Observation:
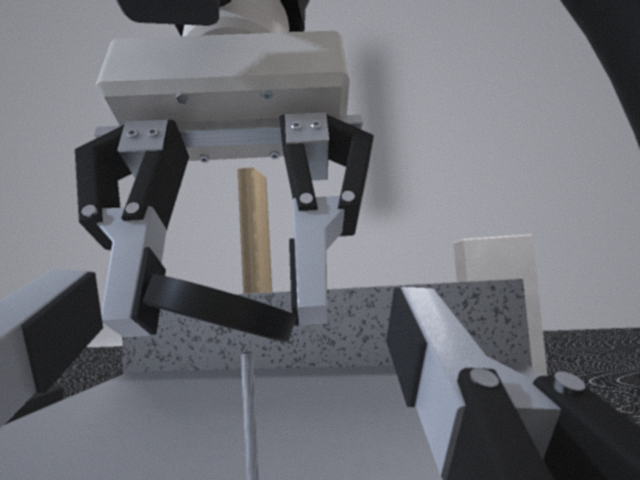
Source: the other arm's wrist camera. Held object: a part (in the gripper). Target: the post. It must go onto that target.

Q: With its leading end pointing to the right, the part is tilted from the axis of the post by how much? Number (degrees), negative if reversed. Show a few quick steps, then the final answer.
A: Leading end at [217, 323]
10 mm back along its center line: [227, 294]
If it were straight, that would be at [216, 293]
The difference has a component of 10.7 px to the right
At about 3.07 px/mm, that's 10.7 / 3.07 = 3.5 mm
Its tail end leans asin(3.5 / 10) = 20° that way, so its leading end points to the left
=> -20
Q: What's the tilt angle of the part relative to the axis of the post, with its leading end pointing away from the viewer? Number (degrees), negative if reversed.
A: -6
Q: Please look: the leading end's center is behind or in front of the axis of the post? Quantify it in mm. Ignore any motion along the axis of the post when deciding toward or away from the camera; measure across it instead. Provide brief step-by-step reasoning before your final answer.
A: Leading end at [217, 323], post at [246, 352]
Gap along the axis ≈ 10.0 mm
Pushed straight on, it lands at [219, 354]
Its miss has a component of 1.3 px away from the viewer
Scale that way ≈ 0.6 px/mm
Offset = 1.3 / 0.6 = 2.2 mm
=> behind, 2.2 mm
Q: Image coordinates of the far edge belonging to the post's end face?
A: [246, 351]
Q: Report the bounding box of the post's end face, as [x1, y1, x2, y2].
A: [240, 351, 253, 354]
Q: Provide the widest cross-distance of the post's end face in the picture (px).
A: 12 px
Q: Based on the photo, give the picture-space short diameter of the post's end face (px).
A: 2 px
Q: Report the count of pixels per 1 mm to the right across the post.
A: 3.1
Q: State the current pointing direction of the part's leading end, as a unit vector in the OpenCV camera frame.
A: [-0.26, 0.93, -0.25]
